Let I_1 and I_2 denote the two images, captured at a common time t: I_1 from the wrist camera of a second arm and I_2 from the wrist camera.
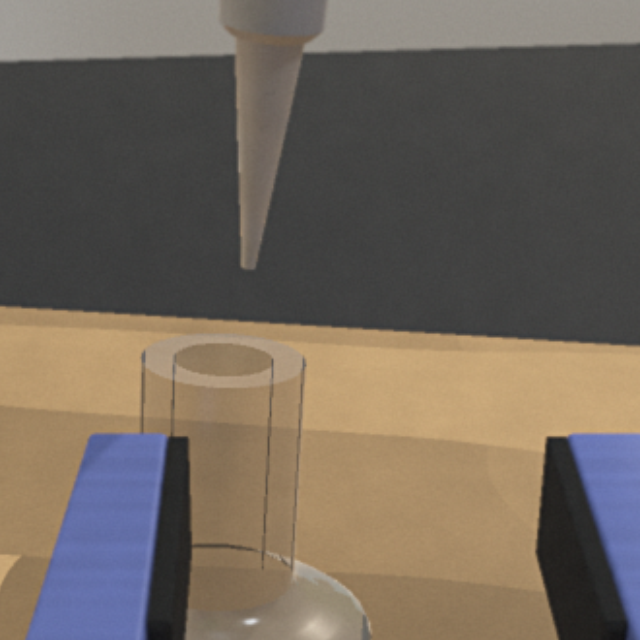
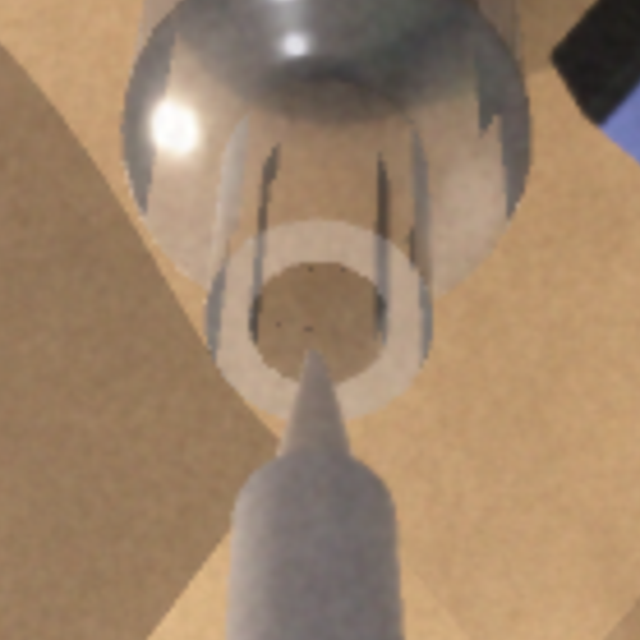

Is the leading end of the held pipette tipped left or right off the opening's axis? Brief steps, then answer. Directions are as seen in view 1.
Leading end at (248, 267)
20 mm back along its center line: (269, 40)
If it were straight, that would be at (258, 35)
The difference has a component of 11.2 px right
At about 12.12 px/mm, that's 11.2 / 12.12 = 0.9 mm
Its tail end leans asin(0.9 / 20) = 3° that way, so its leading end points left
So: Left

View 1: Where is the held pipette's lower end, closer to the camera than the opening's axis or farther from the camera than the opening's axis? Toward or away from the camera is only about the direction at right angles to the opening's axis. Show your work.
View 1: leading end at (248, 267), opening at (223, 359)
View 2: leading end at (315, 357), opening at (318, 324)
Let g be the gap along the axis, d the offset away from view 1's camera, and s the offset to the right in view 1
s ≈ 1.9 mm
In view 1 it looks 8.1 mm out along the axis: 0.94 g + 0.33 d = 8.1
In view 2 it looks -0.2 mm across the axis (right is positive): -0.62 d - 0.79 s = -0.2
Solving: g = 9.4 mm, d = -2.1 mm
So: Closer

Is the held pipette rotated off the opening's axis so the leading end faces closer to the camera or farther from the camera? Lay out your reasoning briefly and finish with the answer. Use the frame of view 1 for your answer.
If it were straight, the held pipette would be seen about 74° from end-on
It's seen about 69° from end-on
Its tail end leans 74 - 69 = 5° closer to the camera, so its leading end points farther from the camera
So: Farther
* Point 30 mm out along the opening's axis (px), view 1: (236, 22)
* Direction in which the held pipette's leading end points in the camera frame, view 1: [-0.09, 0.92, 0.39]
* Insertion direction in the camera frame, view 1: [-0.05, 0.95, 0.31]
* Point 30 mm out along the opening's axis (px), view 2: (307, 591)
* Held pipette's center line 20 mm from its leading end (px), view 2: (314, 511)
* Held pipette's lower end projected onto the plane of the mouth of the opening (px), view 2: (318, 285)
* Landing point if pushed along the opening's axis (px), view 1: (244, 368)
